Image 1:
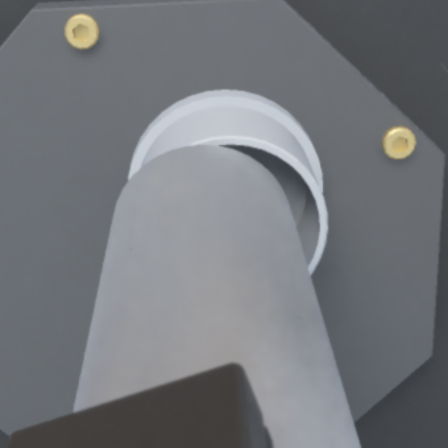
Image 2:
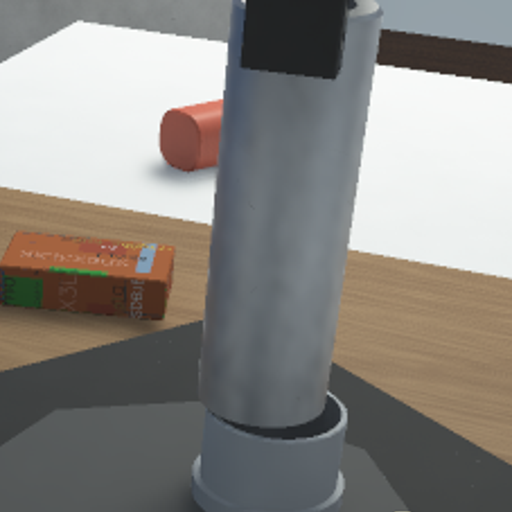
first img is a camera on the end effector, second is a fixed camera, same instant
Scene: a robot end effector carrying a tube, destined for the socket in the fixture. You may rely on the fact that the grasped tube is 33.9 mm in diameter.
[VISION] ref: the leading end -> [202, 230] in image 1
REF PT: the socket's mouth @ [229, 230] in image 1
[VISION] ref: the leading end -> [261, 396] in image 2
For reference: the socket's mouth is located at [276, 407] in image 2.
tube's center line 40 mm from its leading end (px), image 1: [207, 340]
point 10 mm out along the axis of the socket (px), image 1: [232, 252]
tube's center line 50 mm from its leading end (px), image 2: [282, 213]
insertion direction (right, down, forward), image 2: [-0.06, 0.83, 0.55]
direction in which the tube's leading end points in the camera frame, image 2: [-0.06, 0.83, 0.55]
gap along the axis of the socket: 0.13 cm
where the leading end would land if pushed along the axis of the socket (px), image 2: [260, 400]
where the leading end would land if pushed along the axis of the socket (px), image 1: [202, 228]
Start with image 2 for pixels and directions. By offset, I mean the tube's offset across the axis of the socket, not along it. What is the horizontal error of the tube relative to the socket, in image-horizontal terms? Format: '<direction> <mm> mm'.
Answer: left 4.4 mm
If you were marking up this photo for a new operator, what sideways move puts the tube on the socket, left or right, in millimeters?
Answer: Right, 4.4 mm
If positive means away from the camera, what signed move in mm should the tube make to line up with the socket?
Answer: -2.8 mm
